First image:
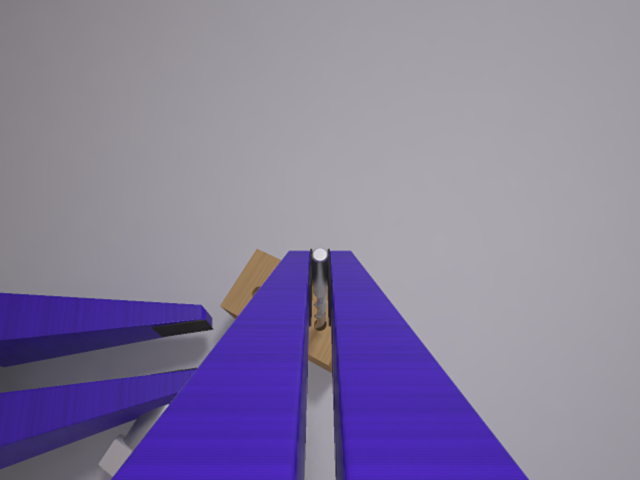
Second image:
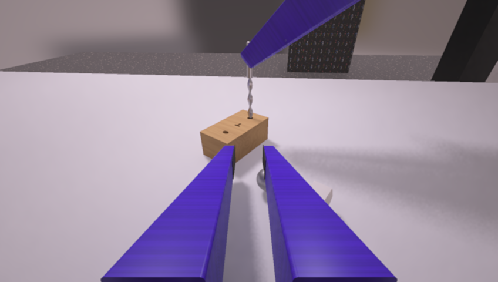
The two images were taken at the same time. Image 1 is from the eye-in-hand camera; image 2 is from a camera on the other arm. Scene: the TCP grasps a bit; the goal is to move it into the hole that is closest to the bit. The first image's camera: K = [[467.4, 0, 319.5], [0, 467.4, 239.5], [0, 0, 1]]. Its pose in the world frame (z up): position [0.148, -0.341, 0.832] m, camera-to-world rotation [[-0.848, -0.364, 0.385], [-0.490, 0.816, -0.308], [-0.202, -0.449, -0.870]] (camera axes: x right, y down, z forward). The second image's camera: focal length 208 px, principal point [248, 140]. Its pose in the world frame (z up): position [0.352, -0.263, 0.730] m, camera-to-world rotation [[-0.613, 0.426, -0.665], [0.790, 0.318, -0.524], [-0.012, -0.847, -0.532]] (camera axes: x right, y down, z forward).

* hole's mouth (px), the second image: [250, 118]
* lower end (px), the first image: [320, 324]
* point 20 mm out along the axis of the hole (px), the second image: [249, 97]
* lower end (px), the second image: [250, 117]
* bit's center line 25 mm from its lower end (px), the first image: [320, 302]
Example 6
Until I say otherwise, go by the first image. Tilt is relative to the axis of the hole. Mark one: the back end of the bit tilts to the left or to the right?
right
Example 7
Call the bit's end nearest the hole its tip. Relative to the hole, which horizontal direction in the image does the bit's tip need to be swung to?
Right
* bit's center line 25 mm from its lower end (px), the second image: [249, 90]
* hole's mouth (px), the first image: [320, 324]
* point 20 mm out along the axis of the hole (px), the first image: [309, 309]
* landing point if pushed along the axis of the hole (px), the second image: [250, 118]
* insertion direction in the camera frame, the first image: [0.20, 0.45, 0.87]
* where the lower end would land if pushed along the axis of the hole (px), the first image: [320, 324]
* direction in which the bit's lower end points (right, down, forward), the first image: [0.00, 0.48, 0.87]
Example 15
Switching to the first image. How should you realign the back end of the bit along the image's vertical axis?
Tilt it down
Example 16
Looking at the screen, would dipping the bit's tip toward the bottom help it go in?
No
